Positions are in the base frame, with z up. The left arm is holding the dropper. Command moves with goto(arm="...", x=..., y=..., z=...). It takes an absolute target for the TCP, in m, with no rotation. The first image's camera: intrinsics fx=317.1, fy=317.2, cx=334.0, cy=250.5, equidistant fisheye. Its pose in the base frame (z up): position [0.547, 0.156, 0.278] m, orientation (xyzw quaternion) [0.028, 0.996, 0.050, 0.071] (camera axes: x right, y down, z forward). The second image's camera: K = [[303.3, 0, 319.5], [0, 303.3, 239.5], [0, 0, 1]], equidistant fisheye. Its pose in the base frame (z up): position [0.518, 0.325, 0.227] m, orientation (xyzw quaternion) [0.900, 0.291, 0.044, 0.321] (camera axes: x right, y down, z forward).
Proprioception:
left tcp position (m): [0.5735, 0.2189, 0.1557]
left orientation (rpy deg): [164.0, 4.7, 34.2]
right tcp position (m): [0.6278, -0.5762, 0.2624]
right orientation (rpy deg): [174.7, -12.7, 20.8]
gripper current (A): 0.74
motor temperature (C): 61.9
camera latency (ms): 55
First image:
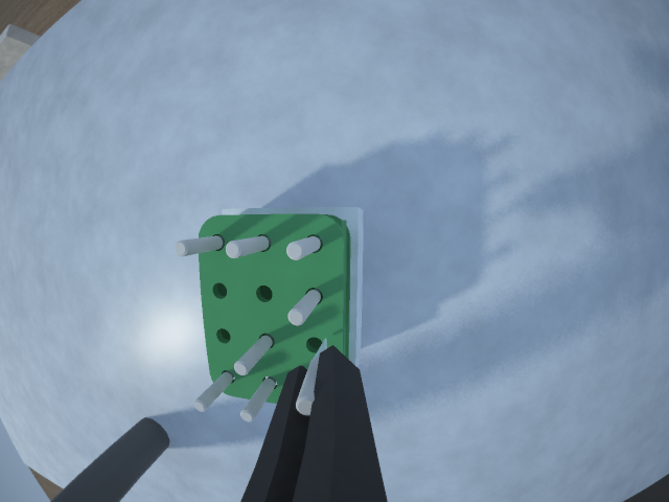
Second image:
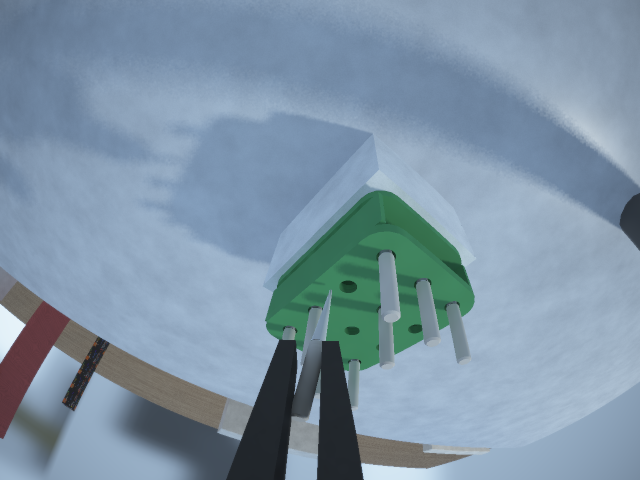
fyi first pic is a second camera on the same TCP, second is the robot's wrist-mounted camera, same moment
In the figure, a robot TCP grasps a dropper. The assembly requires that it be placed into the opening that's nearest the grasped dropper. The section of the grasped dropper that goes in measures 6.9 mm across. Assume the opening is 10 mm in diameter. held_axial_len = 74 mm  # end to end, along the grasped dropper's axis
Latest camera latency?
55 ms
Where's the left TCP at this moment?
[0.5735, 0.2189, 0.1557]
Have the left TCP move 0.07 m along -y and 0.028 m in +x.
goto(arm="left", x=0.6015, y=0.1489, z=0.1557)
